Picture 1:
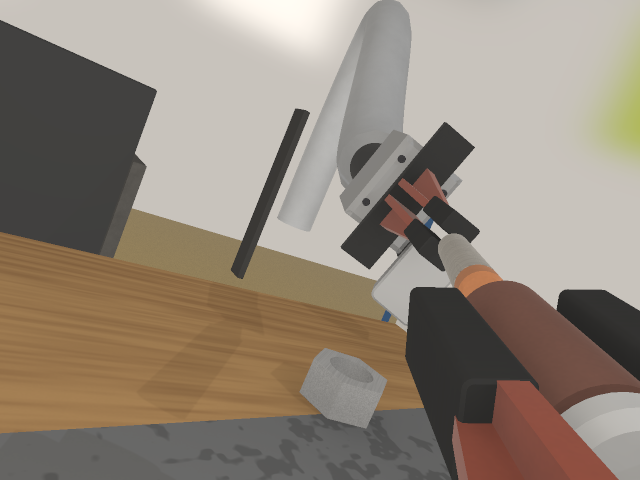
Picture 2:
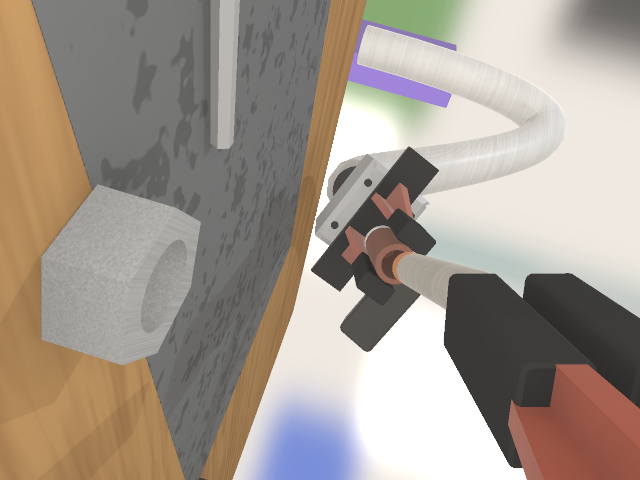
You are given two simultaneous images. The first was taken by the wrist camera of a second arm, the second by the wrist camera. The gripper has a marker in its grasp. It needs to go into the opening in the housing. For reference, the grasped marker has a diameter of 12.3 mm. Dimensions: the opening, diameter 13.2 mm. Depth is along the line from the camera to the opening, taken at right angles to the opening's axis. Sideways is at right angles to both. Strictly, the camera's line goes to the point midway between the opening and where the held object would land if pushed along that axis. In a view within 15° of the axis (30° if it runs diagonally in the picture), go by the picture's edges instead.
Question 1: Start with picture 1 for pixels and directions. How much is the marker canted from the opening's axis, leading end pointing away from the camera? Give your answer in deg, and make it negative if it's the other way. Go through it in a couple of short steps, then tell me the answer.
Leading end at [483, 295]
50 mm back along its center line: [459, 258]
If it were straight, that would be at [438, 243]
The difference has a component of 24.2 px farther from the camera
At about 2.66 px/mm, that's 24.2 / 2.66 = 9.1 mm
Its tail end leans asin(9.1 / 50) = 10° that way, so its leading end points closer to the camera
Answer: -10

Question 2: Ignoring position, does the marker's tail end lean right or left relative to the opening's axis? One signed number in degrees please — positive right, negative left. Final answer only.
3

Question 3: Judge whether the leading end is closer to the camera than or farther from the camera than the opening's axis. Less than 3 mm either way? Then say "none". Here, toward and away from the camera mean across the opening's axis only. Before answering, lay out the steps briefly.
Leading end at [483, 295], opening at [499, 322]
Gap along the axis ≈ 22.5 mm
Pushed straight in, it lands at [518, 336]
Its miss has a component of 22.8 px farther from the camera
Scale that way ≈ 4.46 px/mm
Offset = 22.8 / 4.46 = 5.1 mm
Answer: farther

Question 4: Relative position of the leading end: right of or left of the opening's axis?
right
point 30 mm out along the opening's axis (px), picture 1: [459, 273]
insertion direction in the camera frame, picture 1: [-0.02, 0.26, -0.97]
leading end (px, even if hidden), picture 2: [407, 267]
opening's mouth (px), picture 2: [396, 264]
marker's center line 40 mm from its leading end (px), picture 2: [437, 280]
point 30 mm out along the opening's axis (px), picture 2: [411, 286]
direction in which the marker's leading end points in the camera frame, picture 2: [-0.03, -0.04, 1.00]
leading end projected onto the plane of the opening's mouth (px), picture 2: [397, 253]

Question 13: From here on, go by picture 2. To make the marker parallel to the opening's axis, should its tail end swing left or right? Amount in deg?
left, 1°

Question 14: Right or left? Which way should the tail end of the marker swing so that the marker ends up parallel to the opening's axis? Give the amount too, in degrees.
left, 1°
